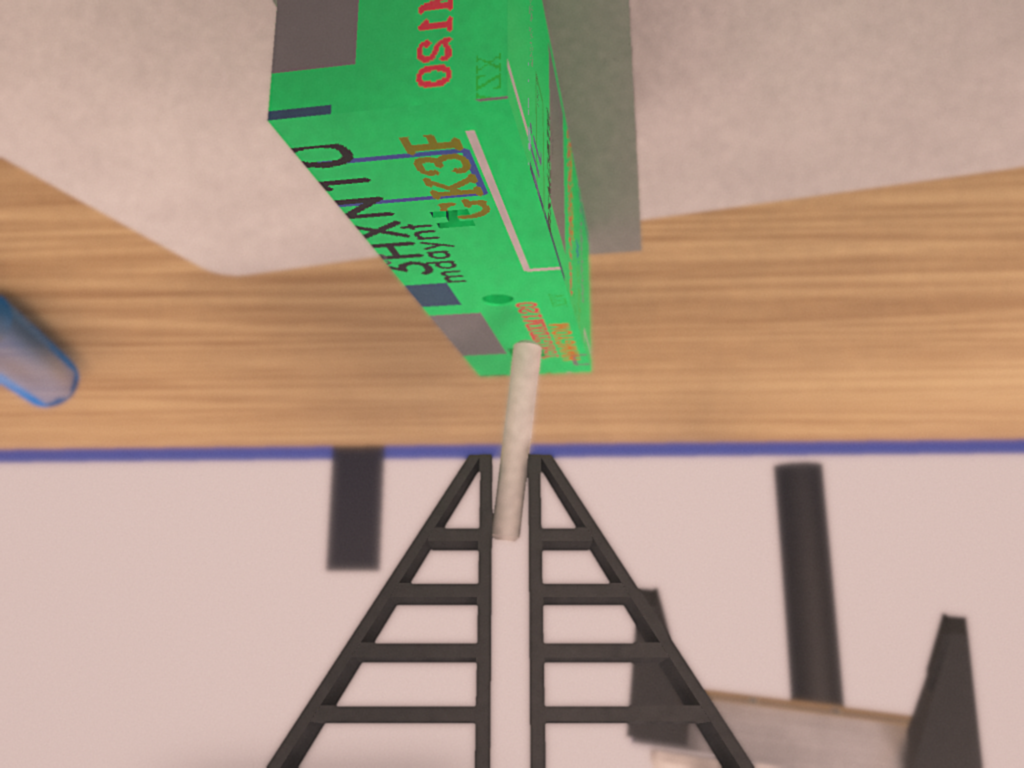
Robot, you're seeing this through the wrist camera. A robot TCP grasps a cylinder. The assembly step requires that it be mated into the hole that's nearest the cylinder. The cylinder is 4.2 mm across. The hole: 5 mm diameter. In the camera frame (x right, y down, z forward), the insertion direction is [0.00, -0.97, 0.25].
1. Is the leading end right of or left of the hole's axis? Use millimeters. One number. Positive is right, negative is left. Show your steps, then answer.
Leading end at (528, 342), hole at (497, 300)
Gap along the axis ≈ 9.4 mm
Pushed straight in, it lands at (527, 283)
Its miss has a component of 30.0 px right
Scale that way ≈ 6.38 px/mm
Offset = 30.0 / 6.38 = 4.7 mm
Answer: 4.7

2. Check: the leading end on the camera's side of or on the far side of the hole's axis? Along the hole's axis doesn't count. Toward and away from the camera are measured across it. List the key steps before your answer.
Leading end at (528, 342), hole at (497, 300)
Gap along the axis ≈ 9.4 mm
Pushed straight in, it lands at (527, 283)
Its miss has a component of 16.4 px towards the camera
Scale that way ≈ 2.26 px/mm
Offset = 16.4 / 2.26 = 7.3 mm
Answer: Camera's side

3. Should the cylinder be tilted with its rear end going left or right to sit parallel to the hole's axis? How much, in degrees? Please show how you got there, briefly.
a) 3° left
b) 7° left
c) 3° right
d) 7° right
Leading end at (528, 342)
20 mm back along its center line: (512, 475)
If it were straight, that would be at (529, 476)
The difference has a component of 16.3 px left
At about 6.97 px/mm, that's 16.3 / 6.97 = 2.3 mm
Its rear end leans asin(2.3 / 20) = 7° that way, so its leading end points right
Answer: d
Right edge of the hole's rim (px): (513, 300)
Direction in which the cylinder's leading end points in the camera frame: [0.12, -0.96, 0.25]
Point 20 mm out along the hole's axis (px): (497, 422)
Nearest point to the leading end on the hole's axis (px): (497, 356)
